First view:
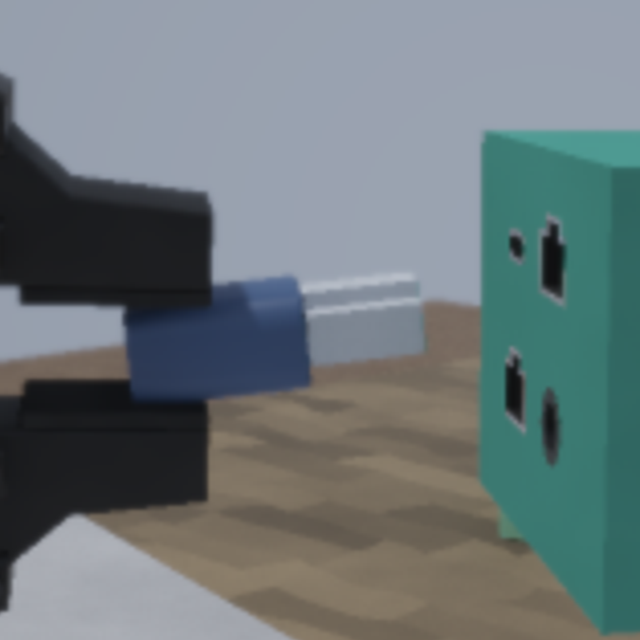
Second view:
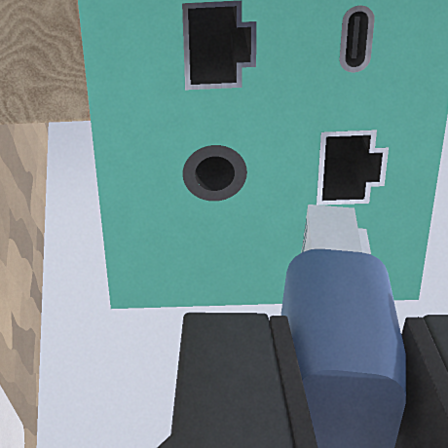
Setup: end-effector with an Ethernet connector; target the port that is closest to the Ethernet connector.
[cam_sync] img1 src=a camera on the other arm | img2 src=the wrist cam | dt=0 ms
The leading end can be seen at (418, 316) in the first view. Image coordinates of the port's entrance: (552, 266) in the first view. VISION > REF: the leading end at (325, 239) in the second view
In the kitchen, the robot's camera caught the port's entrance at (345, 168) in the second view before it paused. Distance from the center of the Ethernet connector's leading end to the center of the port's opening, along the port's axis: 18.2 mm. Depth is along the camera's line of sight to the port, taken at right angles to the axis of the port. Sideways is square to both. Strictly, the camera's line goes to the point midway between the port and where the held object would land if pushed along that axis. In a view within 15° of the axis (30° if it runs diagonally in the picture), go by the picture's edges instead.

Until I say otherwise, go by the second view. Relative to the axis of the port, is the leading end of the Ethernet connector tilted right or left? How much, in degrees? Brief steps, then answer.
Leading end at (325, 239)
30 mm back along its center line: (340, 374)
If it were straight, that would be at (366, 382)
The difference has a component of 22.1 px left
At about 8.68 px/mm, that's 22.1 / 8.68 = 2.5 mm
Its rear end leans asin(2.5 / 30) = 5° that way, so its leading end points right
Final answer: Right, 5°

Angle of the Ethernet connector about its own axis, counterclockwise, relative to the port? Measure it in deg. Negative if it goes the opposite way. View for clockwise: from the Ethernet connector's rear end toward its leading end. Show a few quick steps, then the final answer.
Across its leading end, its midline runs from (295, 236) to (355, 241)
Matched to the port, that would run from (295, 238) to (356, 239)
So it's rolled about 4° clockwise
Final answer: -4

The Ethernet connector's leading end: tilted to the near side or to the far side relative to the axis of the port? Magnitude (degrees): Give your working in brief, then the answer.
If it were straight, the Ethernet connector would be seen about 36° from end-on
It's seen about 32° from end-on
Its rear end leans 36 - 32 = 4° to the near side, so its leading end points to the far side
Final answer: Far side, 4°
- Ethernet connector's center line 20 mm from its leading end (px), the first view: (265, 334)
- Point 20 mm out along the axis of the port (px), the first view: (403, 268)
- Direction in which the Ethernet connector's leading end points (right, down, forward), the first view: [0.98, -0.11, 0.17]
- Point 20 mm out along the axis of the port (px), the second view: (370, 235)
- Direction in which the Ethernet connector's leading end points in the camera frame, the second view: [0.13, -0.51, 0.85]
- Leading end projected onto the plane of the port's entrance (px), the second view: (308, 178)
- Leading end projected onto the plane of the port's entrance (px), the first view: (555, 313)

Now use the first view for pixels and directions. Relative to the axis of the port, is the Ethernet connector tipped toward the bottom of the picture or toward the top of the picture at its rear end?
Down

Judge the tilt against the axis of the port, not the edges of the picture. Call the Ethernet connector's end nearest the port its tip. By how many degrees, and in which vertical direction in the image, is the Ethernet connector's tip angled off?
6° up
